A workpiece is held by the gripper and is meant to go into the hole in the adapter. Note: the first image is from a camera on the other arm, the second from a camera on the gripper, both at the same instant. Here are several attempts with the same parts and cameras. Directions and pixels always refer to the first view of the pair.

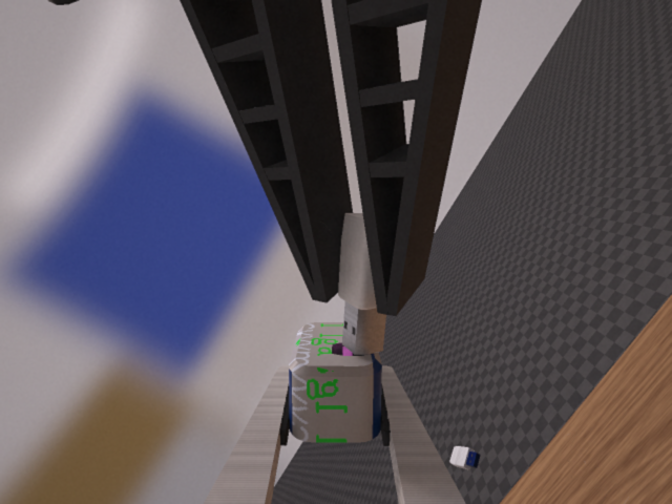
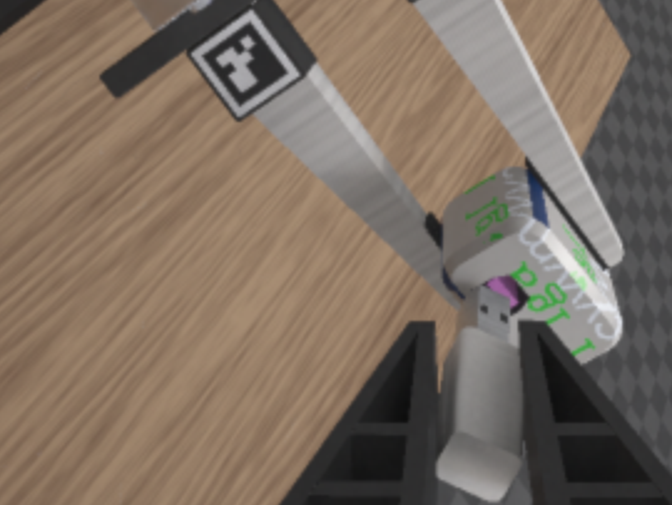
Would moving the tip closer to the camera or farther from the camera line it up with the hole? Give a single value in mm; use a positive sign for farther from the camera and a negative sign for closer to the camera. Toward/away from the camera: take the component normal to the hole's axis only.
0.1
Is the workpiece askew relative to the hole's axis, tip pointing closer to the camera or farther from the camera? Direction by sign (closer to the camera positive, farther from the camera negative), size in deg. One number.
-4
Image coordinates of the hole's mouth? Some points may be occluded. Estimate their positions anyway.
(347, 348)
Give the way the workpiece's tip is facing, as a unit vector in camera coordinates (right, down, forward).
[-0.06, 0.97, 0.22]
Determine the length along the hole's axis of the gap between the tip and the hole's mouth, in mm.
0.5 mm

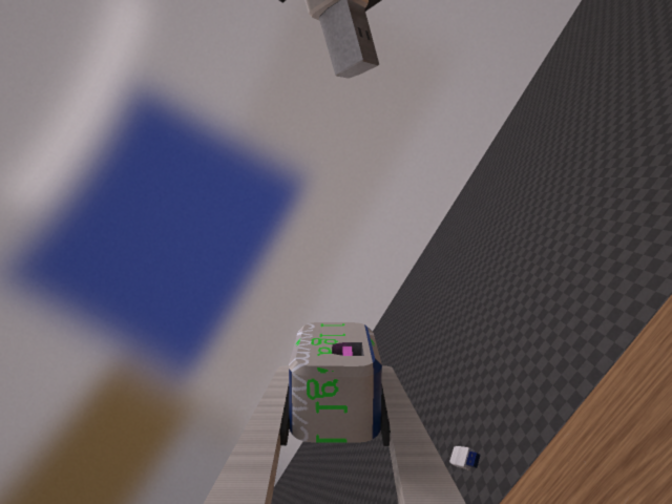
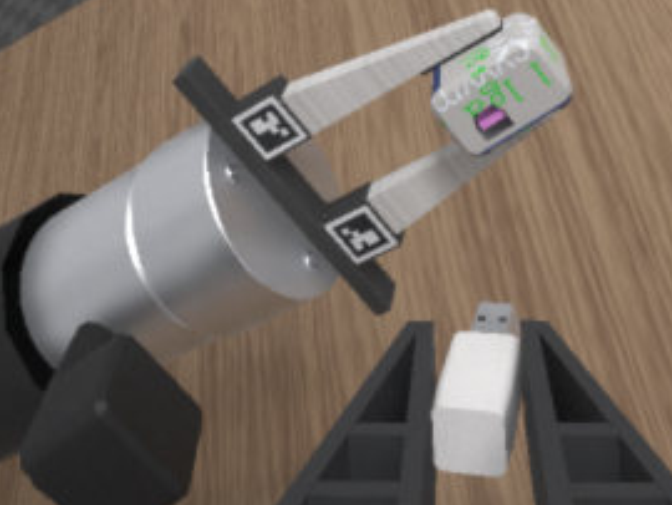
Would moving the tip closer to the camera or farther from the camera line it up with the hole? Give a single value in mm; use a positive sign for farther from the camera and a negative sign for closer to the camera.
3.6
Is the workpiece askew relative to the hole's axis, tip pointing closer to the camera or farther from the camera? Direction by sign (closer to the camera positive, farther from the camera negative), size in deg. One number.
-2
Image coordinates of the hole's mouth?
(347, 348)
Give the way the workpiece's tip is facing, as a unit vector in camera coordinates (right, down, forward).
[0.29, 0.94, 0.16]
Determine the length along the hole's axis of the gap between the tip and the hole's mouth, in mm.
62.7 mm

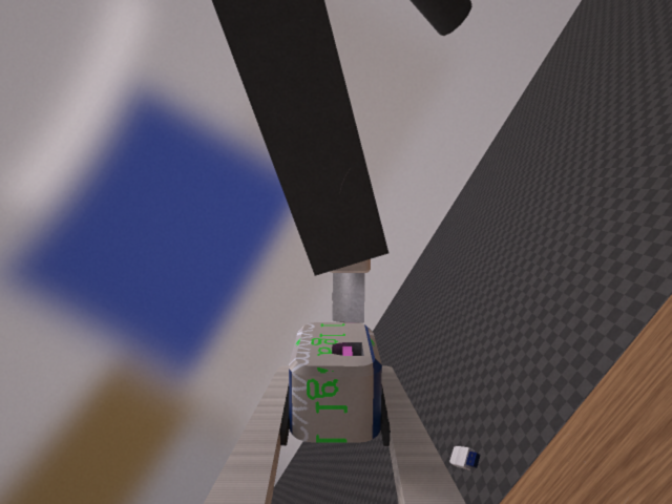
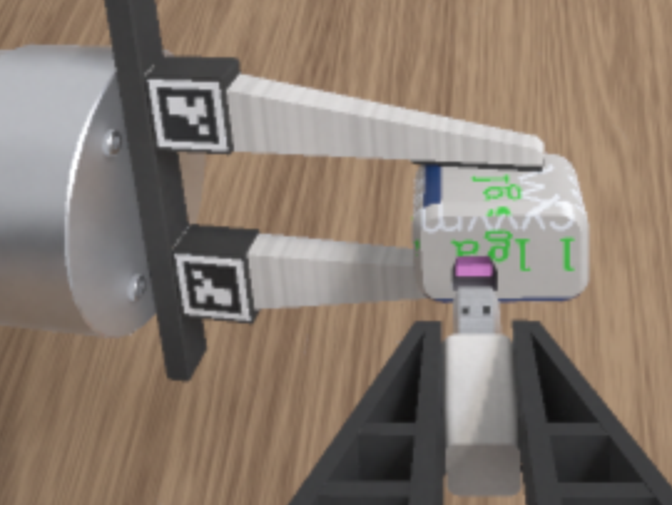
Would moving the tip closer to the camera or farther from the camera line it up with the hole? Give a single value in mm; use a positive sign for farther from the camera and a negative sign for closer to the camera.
0.0
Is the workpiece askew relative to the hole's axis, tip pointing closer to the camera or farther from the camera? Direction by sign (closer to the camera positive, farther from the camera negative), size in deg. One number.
0
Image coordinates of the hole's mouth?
(347, 348)
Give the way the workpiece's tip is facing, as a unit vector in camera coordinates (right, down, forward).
[0.00, 0.99, 0.15]
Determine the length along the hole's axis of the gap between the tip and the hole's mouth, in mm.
7.9 mm
